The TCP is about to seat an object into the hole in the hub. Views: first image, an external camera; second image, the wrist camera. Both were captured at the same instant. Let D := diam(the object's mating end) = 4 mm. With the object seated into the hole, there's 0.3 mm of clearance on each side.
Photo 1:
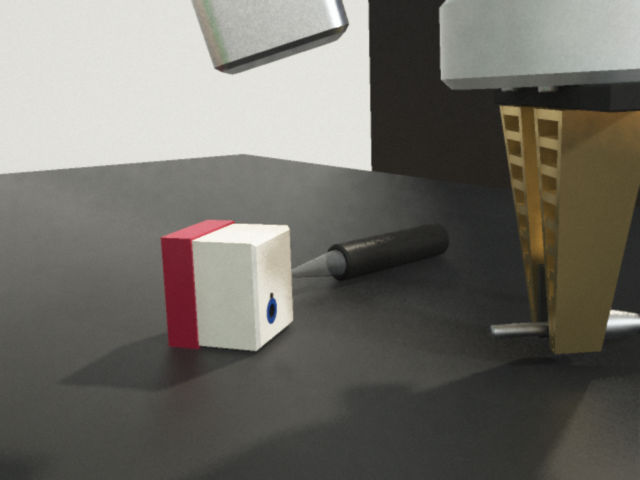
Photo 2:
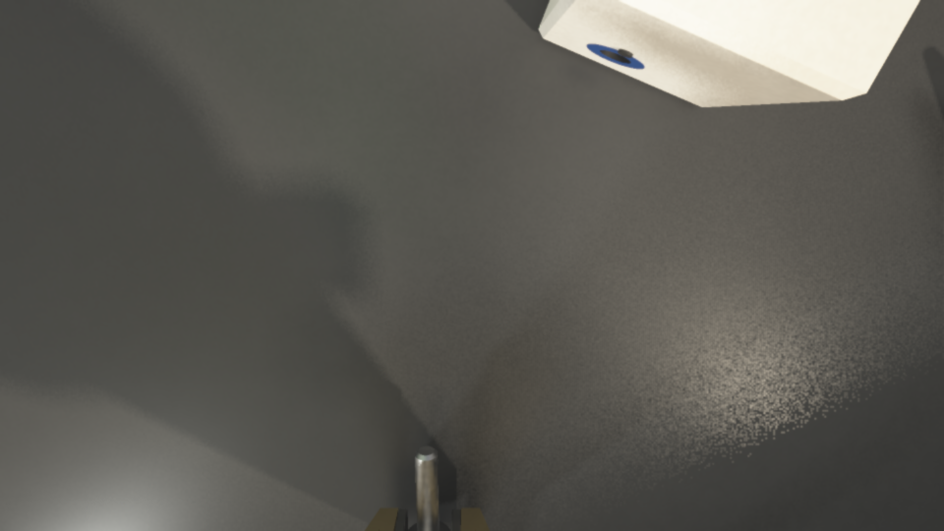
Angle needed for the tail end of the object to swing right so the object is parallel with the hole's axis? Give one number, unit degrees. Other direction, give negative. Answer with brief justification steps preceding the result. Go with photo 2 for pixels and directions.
Tip at (426,450)
10 mm back along its center line: (427,499)
If it were straight, that would be at (407,495)
The difference has a component of 20.4 px right
At about 5.59 px/mm, that's 20.4 / 5.59 = 3.6 mm
Its tail end leans asin(3.6 / 10) = 21° that way, so its tip points left
Answer: -21
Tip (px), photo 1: (490,332)
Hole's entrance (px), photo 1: (271,310)
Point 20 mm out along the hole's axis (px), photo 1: (330,315)
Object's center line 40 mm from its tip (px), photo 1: (627,323)
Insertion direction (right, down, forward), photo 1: [-0.94, -0.04, 0.33]
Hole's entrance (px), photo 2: (615,56)
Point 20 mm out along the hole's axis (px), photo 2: (556,190)
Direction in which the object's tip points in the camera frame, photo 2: [0.00, -0.97, -0.25]
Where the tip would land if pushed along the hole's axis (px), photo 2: (598,50)
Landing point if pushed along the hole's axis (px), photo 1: (268,315)
